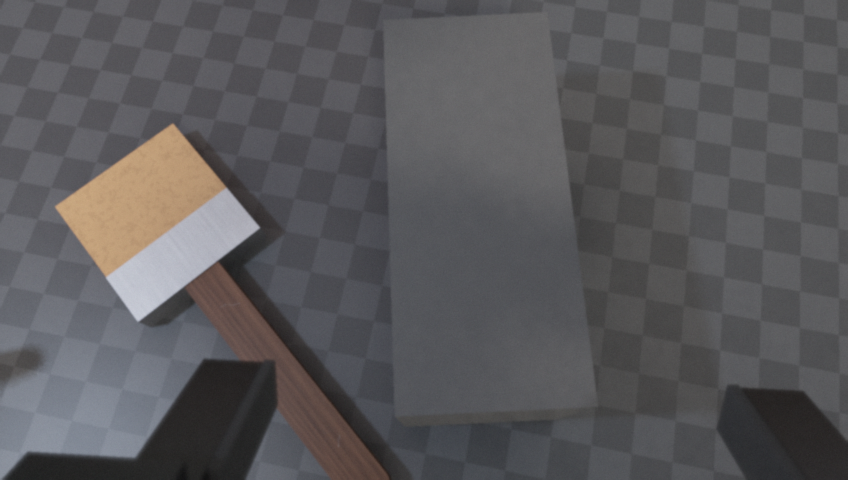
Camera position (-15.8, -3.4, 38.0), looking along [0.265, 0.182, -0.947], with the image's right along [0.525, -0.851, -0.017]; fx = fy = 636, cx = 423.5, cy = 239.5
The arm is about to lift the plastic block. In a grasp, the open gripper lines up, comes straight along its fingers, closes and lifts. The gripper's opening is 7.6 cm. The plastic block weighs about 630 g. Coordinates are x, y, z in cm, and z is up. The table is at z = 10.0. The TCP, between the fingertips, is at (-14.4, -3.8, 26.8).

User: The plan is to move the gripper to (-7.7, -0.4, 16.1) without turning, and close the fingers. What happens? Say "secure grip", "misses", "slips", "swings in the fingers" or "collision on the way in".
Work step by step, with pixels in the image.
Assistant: Open fingertips: (377, 208) and (583, 217)
Their height above the table: 6.1 cm
Way in: clear.
The fingers overlap it by 2.2 cm from their tips.
Width at the pads: 6.5 cm
Once gripped, the pads press on it about 5° from head-on.
Weight: about 630 g
Center of mass: (473, 228)
The pads can hold that.
Answer: secure grip

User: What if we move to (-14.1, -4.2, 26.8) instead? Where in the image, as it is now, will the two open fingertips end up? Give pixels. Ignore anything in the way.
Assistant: (306, 373) and (749, 397)

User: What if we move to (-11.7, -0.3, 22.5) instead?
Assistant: (270, 236) and (564, 249)

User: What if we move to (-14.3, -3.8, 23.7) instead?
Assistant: (314, 390) and (663, 409)
